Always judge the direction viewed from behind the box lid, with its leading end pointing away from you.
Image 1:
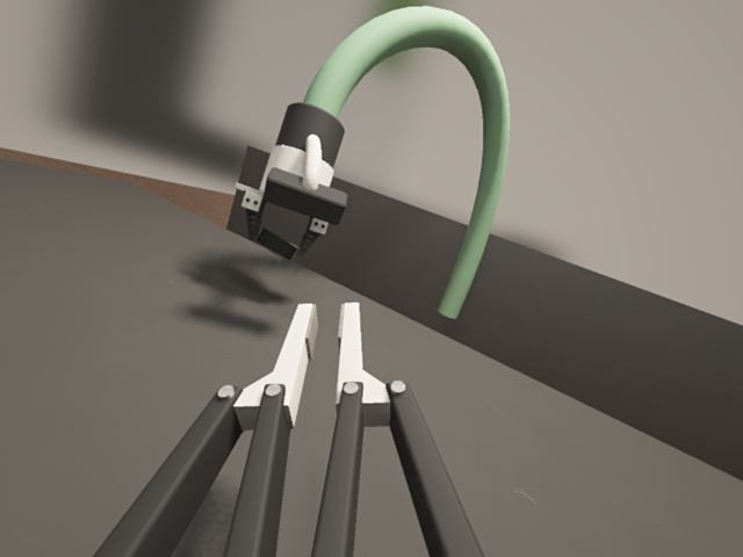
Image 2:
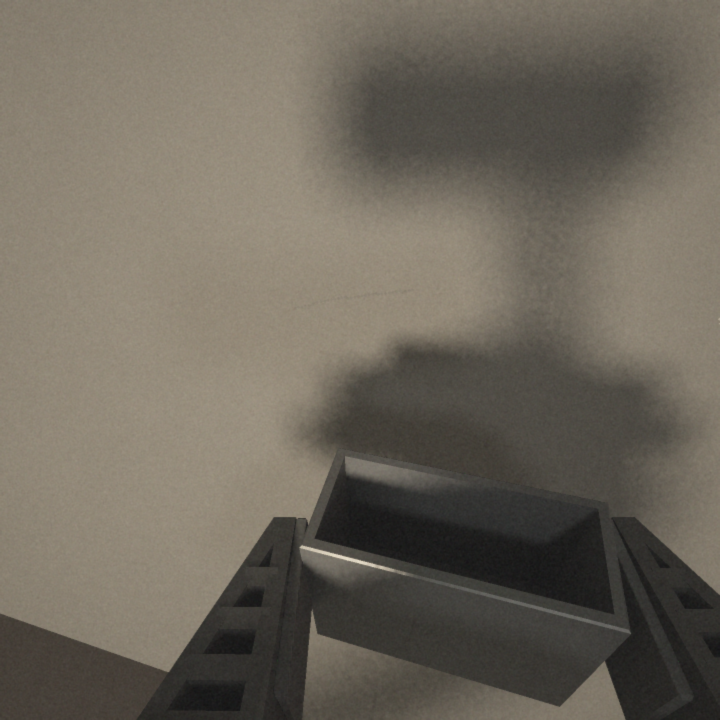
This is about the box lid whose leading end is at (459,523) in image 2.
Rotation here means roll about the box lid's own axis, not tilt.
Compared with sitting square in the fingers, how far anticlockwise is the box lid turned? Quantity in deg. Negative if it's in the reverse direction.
15
